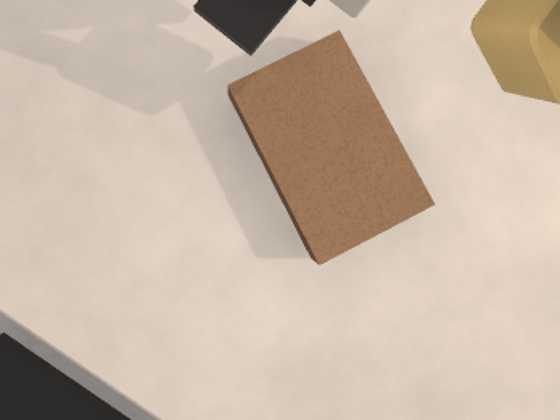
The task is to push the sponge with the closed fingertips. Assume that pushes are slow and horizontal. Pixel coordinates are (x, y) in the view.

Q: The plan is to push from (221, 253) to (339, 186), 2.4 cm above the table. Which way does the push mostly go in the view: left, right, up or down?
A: right

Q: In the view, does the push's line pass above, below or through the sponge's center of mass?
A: Below it

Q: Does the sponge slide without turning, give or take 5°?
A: No
